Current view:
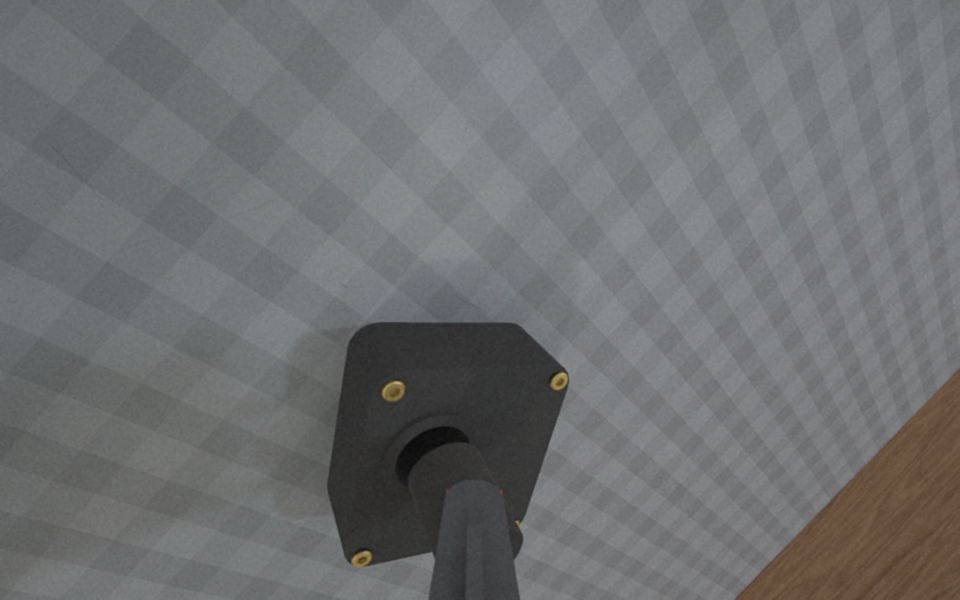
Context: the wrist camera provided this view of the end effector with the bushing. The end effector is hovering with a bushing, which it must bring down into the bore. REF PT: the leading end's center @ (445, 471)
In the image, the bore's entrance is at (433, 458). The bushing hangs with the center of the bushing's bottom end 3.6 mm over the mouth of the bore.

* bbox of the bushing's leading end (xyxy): [407, 442, 481, 499]
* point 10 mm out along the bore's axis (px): (446, 482)
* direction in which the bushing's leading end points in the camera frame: [-0.38, -0.51, 0.77]
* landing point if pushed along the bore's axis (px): (440, 463)

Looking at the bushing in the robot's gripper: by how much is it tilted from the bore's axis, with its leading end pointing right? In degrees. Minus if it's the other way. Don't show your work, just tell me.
3.5

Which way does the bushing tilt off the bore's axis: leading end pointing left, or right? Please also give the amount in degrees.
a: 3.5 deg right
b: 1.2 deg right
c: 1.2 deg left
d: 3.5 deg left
a

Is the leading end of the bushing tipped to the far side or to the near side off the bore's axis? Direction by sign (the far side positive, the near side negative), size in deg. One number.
-4.4

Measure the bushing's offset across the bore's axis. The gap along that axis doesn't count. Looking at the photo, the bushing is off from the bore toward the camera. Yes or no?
No

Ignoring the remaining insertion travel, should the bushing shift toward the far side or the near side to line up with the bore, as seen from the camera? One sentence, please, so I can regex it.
It should shift toward the near side.
